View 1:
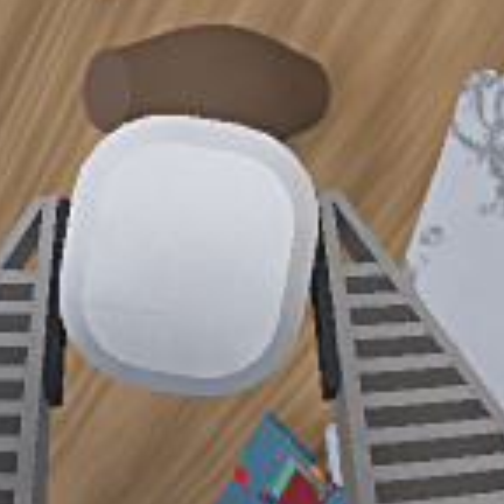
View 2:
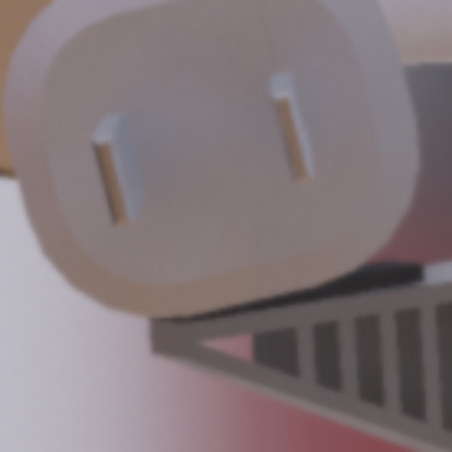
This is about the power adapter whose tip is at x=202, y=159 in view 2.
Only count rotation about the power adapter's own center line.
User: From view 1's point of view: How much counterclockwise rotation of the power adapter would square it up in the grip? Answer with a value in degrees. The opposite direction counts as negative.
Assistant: 10.7

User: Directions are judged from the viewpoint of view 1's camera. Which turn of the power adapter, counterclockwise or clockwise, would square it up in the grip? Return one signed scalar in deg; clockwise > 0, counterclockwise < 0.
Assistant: -10.7

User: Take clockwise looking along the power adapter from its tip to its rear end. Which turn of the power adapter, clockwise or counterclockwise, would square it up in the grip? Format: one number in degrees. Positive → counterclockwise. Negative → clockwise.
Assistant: -10.7
